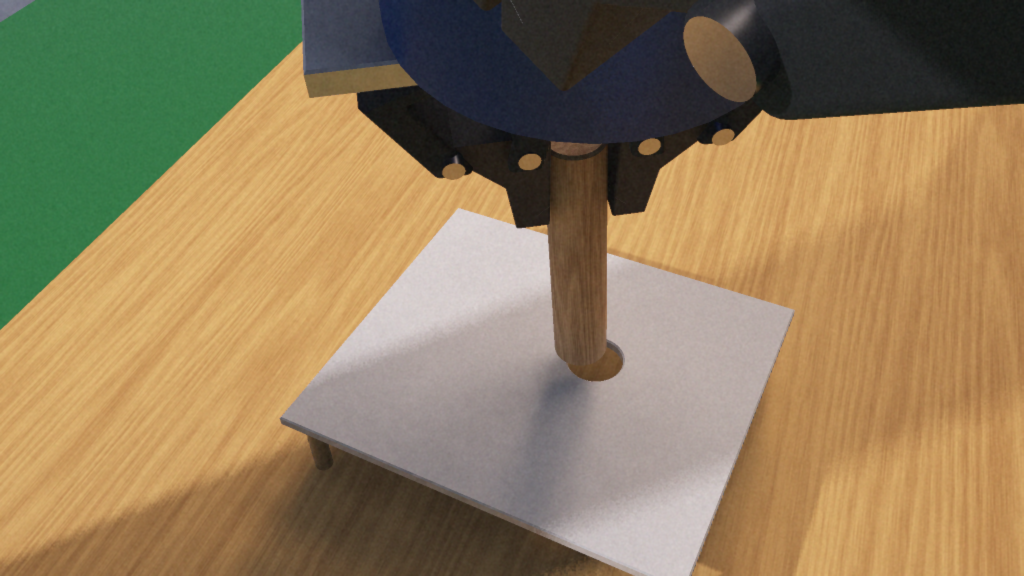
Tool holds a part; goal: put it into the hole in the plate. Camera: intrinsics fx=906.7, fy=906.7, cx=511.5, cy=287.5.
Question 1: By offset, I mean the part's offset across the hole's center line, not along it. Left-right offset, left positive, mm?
4.0 mm

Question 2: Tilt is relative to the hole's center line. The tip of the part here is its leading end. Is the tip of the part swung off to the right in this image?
Yes.

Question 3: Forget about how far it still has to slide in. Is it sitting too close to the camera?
Yes

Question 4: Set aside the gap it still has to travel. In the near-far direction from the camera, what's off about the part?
It's too near the camera.

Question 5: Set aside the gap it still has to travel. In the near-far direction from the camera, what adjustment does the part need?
Move it farther from the camera.

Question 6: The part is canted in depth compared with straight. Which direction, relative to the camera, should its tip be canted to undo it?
Toward the camera
